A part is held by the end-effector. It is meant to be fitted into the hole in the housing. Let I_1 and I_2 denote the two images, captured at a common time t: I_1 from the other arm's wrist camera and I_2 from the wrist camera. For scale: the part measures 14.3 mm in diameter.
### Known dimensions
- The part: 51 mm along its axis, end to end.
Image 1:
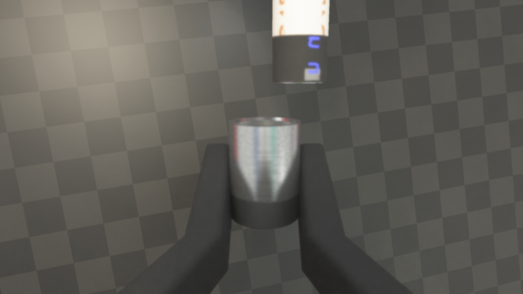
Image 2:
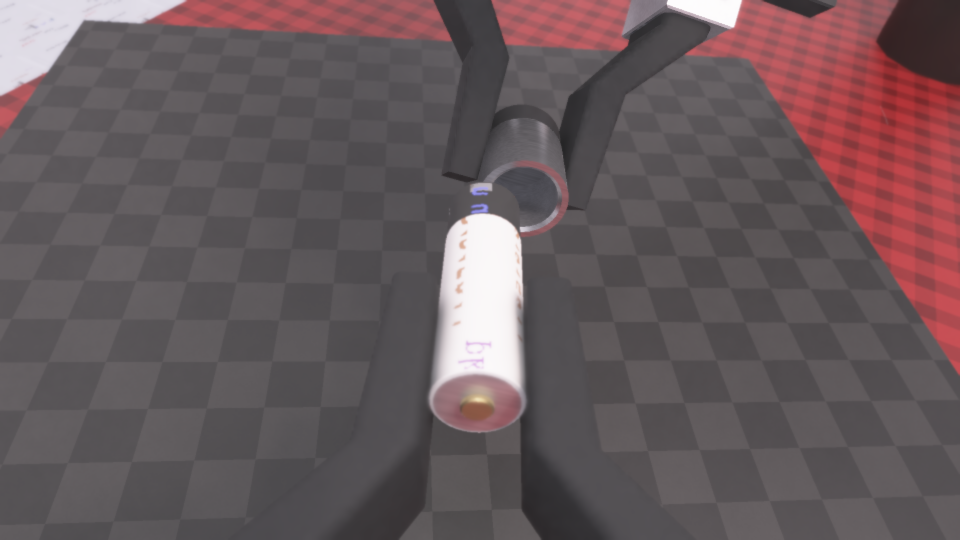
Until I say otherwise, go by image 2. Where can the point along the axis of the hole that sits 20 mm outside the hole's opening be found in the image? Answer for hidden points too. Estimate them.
(525, 255)
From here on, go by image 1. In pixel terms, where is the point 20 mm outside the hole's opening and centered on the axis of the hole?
(264, 46)
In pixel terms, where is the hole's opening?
(264, 121)
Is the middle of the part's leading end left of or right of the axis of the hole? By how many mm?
9 mm right
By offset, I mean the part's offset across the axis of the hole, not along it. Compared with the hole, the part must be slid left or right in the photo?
Left
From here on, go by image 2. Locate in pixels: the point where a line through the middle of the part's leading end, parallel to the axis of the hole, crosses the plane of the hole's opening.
(485, 183)
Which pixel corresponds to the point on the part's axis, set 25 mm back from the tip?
(481, 290)
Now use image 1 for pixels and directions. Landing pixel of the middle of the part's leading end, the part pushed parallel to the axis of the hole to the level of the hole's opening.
(298, 121)
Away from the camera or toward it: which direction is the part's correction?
Away from the camera.
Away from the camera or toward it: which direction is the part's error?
Toward the camera.
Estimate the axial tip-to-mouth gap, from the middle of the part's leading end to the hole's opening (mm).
11
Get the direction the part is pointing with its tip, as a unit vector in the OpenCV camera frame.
[0.00, 0.98, 0.21]
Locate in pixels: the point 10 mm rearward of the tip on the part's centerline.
(299, 43)
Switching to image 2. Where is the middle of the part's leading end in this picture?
(484, 210)
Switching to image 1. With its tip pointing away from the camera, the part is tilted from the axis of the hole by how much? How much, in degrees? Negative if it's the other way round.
0
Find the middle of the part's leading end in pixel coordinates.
(299, 82)
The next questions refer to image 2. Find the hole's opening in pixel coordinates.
(523, 200)
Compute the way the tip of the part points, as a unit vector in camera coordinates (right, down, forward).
[0.03, -0.63, 0.77]
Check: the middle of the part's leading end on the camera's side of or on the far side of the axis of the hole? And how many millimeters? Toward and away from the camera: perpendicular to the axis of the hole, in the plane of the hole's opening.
4 mm to the camera's side
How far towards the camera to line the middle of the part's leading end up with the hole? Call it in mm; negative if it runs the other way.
-4
